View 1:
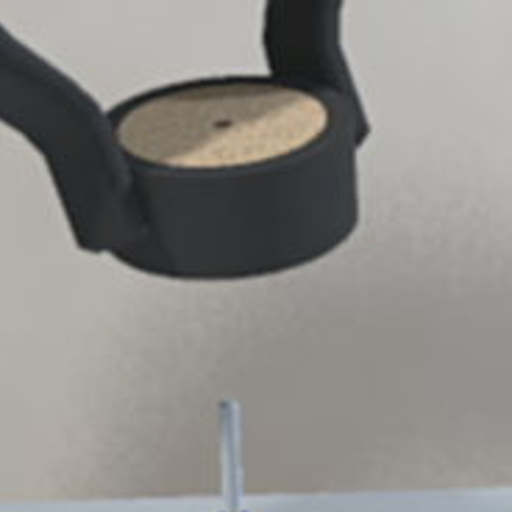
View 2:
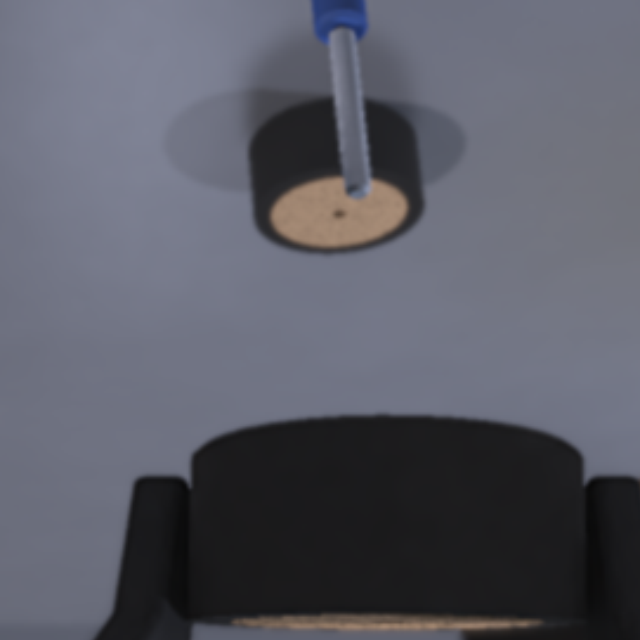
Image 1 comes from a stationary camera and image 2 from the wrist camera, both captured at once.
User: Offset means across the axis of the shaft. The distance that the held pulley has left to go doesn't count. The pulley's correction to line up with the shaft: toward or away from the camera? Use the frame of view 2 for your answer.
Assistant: Toward
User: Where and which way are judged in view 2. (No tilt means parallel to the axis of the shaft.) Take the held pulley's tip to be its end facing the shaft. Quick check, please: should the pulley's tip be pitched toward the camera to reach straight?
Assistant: No
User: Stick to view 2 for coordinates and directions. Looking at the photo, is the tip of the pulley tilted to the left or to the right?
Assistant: To the right.
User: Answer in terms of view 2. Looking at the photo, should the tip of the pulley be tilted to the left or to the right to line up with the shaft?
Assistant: To the left.
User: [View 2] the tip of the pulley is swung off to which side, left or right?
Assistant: right
